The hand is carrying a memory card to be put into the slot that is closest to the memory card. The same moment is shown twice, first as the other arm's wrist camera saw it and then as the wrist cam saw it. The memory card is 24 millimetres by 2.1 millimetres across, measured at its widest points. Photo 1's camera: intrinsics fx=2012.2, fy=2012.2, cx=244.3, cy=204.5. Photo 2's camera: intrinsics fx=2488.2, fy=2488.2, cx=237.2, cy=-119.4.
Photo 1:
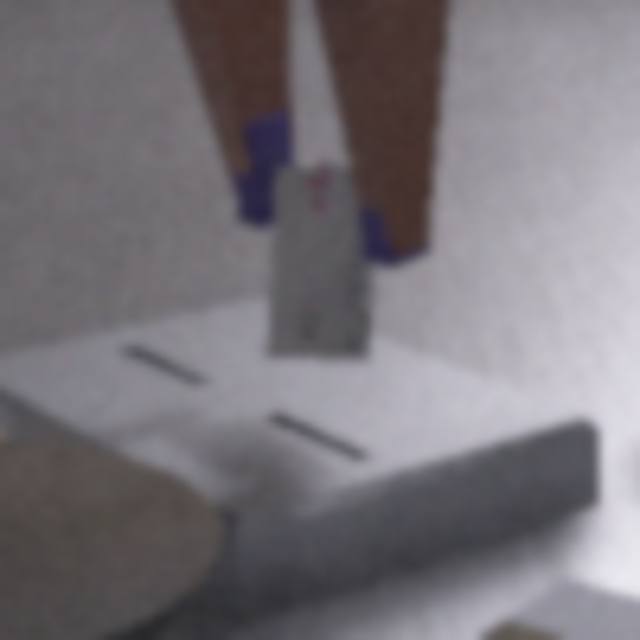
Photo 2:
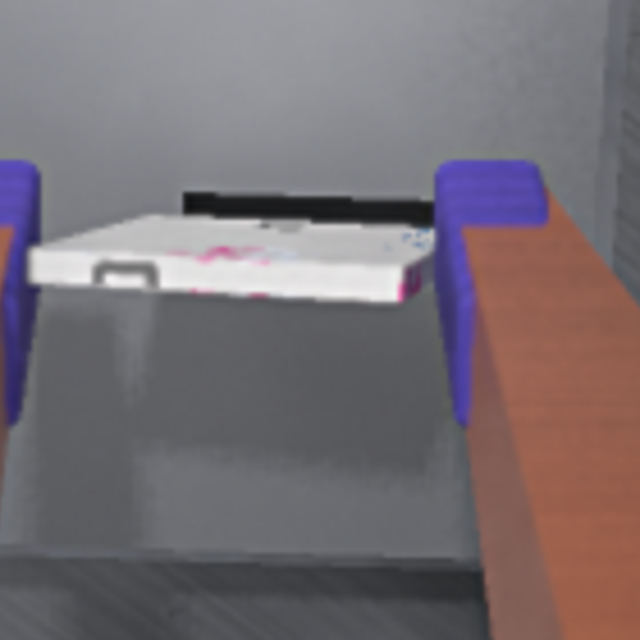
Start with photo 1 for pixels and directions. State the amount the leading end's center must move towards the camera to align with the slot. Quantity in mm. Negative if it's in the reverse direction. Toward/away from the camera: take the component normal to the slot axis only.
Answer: 4.4

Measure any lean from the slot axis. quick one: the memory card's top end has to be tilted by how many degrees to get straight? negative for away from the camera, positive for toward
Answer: +19°

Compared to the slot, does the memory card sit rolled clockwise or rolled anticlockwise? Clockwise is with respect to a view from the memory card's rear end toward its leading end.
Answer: anticlockwise

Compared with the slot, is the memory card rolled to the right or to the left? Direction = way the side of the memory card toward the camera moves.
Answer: right
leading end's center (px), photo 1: (316, 359)
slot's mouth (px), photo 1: (317, 436)
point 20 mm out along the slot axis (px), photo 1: (314, 317)
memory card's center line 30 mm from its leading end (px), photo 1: (327, 175)
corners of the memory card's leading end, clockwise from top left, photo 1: (266, 357), (359, 361), (369, 362), (276, 358)
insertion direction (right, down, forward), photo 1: [0.02, 0.97, 0.24]
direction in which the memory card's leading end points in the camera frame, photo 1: [-0.06, 0.99, -0.09]
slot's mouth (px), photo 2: (344, 220)
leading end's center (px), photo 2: (306, 236)
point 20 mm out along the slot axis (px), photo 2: (355, 315)
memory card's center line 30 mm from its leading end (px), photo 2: (217, 273)
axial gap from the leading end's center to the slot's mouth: 11.4 mm
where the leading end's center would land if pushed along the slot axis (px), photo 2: (302, 186)
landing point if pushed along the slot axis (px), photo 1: (317, 426)

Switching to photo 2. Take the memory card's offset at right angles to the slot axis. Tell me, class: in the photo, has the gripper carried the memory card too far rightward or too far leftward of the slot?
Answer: It has carried it too far leftward.

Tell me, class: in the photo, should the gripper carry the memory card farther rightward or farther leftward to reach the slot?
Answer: It should carry it farther rightward.

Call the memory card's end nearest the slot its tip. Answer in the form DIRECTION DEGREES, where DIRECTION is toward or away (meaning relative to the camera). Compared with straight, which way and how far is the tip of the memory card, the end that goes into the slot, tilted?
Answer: away 17

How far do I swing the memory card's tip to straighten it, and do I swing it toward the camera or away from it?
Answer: 17°, toward the camera
